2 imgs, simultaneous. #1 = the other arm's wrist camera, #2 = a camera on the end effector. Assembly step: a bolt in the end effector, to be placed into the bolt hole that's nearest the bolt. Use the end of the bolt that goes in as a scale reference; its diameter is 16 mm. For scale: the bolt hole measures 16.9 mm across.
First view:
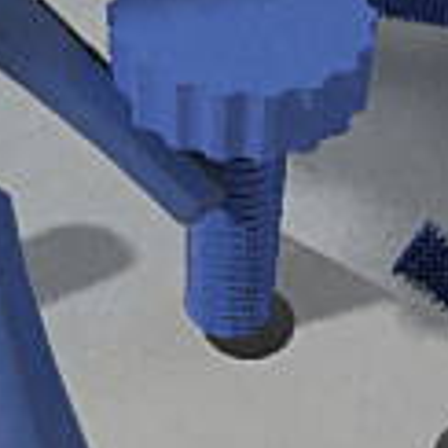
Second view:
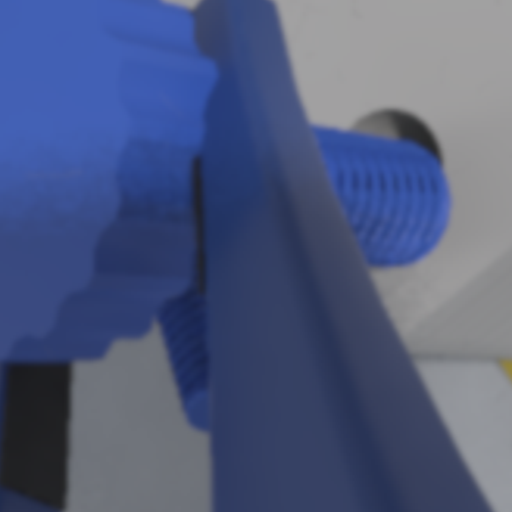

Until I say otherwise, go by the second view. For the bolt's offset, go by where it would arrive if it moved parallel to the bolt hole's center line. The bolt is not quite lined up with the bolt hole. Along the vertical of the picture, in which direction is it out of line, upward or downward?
Downward

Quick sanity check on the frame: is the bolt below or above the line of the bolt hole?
Below

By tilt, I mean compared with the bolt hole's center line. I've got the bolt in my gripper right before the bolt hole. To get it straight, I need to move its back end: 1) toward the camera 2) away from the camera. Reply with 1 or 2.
1

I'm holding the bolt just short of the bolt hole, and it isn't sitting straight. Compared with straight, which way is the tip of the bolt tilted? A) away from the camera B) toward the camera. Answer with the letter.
B

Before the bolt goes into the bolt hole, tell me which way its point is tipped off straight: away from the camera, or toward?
Toward

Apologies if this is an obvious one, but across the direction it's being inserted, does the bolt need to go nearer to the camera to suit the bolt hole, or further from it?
further

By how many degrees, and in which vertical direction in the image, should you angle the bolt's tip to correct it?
2° down

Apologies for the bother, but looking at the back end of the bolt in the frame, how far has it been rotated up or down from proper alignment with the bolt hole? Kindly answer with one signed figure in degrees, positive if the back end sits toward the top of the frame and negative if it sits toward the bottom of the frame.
-2°

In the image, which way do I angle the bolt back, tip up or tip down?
Tip down
